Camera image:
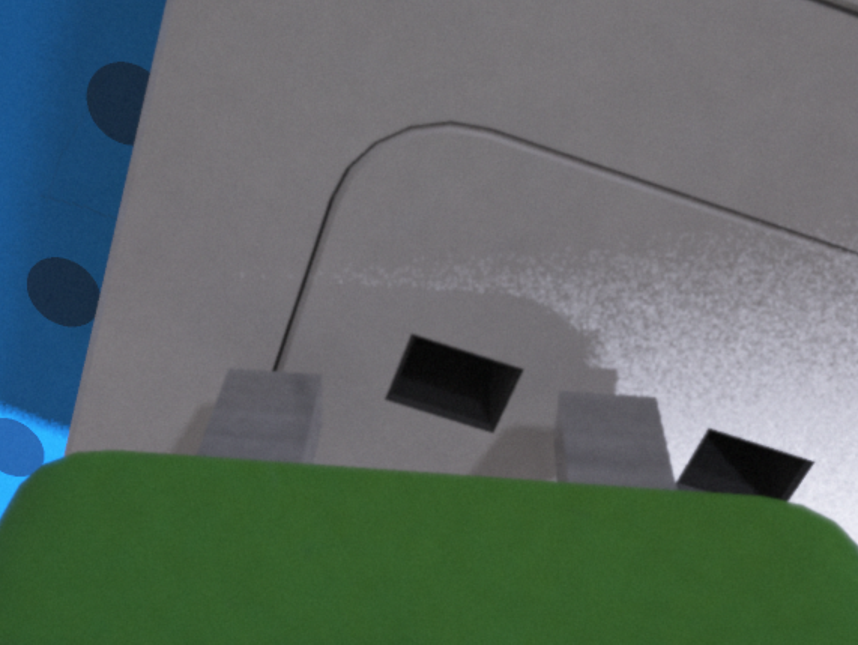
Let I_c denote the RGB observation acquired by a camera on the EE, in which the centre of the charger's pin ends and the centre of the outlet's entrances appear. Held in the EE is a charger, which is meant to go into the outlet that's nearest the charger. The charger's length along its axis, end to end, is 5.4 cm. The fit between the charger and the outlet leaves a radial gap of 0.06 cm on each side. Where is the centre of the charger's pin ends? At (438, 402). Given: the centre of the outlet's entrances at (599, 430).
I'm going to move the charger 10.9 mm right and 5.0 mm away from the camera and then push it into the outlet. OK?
No. Twist the charger 17° clockwise, as seen from its back end. Then make that move, and slide it straight in.

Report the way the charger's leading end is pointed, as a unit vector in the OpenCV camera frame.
[0.08, -0.49, 0.87]

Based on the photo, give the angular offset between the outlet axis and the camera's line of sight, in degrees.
37°

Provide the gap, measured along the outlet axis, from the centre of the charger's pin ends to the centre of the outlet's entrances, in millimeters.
2.9 mm

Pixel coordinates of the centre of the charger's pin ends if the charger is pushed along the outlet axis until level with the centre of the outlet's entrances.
(440, 378)

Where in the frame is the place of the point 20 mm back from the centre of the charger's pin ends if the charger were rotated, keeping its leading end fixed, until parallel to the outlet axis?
(426, 628)

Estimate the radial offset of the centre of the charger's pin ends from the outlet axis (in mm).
12.0 mm
